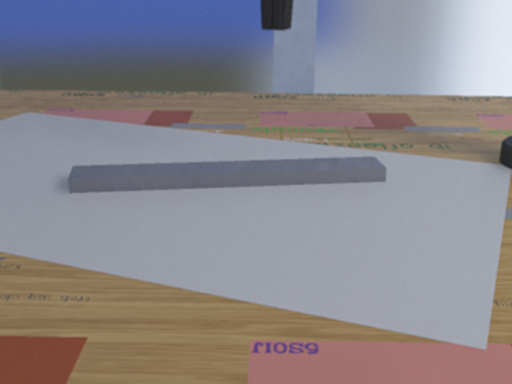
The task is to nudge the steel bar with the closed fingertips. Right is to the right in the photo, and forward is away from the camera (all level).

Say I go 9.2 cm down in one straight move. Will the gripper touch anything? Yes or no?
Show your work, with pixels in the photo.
Path of the gripper's tip: (276, 28) to (274, 131)
Height above the table: 12.5 cm to 3.3 cm
Nothing is in the way.
Answer: No
